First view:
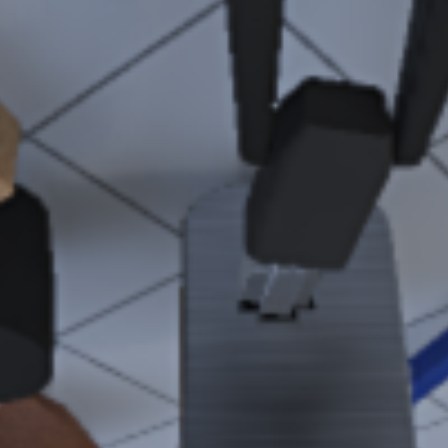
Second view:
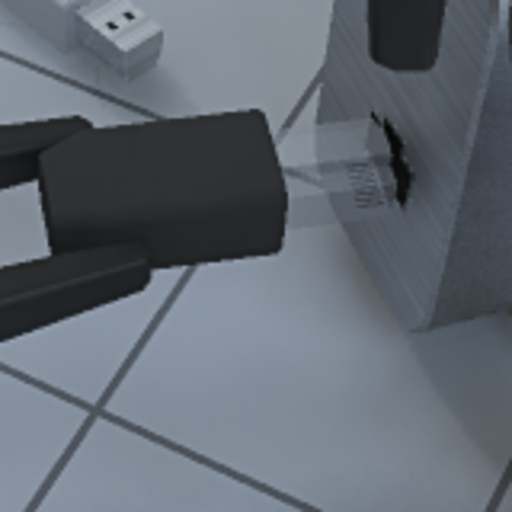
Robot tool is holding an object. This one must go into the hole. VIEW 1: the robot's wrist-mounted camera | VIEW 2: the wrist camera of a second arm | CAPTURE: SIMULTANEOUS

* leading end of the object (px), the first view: (272, 288)
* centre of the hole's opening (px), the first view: (278, 291)
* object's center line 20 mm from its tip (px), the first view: (302, 216)
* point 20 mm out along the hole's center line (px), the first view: (286, 221)
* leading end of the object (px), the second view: (383, 166)
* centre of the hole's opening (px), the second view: (388, 160)
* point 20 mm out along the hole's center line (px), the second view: (248, 195)
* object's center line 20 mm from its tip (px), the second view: (234, 185)
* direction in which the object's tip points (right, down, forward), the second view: [0.99, -0.12, 0.10]
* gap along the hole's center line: 0.12 cm
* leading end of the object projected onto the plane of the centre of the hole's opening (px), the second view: (391, 164)
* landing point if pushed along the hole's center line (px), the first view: (272, 292)

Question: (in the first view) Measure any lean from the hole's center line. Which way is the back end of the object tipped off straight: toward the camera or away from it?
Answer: The back end is tipped away from the camera.

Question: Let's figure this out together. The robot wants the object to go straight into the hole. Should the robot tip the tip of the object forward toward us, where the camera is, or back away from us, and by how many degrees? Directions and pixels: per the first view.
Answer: Back away from us, 3 degrees.

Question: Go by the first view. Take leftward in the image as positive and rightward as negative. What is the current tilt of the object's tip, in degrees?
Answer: 10°

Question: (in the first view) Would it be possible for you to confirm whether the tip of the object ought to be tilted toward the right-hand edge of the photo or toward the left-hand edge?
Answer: It ought to be tilted toward the right-hand edge.

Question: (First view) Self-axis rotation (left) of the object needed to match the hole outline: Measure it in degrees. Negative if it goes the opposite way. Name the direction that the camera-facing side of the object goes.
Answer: -1

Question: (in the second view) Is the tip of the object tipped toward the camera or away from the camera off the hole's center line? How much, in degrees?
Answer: toward, 7°

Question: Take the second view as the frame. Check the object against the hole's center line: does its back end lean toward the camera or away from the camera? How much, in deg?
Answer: away, 7°
